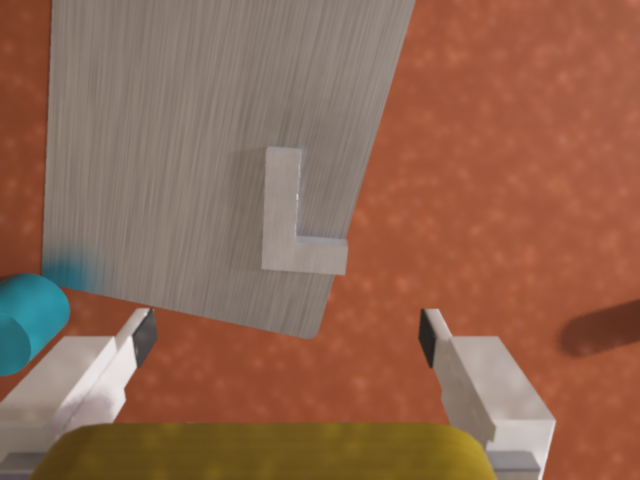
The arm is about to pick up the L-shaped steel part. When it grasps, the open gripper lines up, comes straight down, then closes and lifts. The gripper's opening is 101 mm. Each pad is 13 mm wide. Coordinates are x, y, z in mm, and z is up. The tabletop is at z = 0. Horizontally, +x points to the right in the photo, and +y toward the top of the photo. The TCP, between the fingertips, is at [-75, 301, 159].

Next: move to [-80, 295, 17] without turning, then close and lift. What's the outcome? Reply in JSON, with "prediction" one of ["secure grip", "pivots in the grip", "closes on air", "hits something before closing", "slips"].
{"prediction": "closes on air"}

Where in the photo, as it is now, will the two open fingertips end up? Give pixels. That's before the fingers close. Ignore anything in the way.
[219, 222] and [366, 222]

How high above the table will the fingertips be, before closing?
17 mm

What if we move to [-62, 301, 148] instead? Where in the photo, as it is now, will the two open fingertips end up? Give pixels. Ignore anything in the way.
[197, 309] and [445, 309]

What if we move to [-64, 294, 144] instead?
[196, 318] and [436, 318]

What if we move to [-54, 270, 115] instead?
[235, 330] and [437, 330]

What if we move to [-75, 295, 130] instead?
[179, 299] and [404, 300]

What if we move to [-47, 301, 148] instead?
[233, 308] and [480, 308]

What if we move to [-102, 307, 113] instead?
[129, 259] and [342, 260]

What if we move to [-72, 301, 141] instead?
[176, 300] and [415, 300]

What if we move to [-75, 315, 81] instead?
[201, 222] and [389, 223]
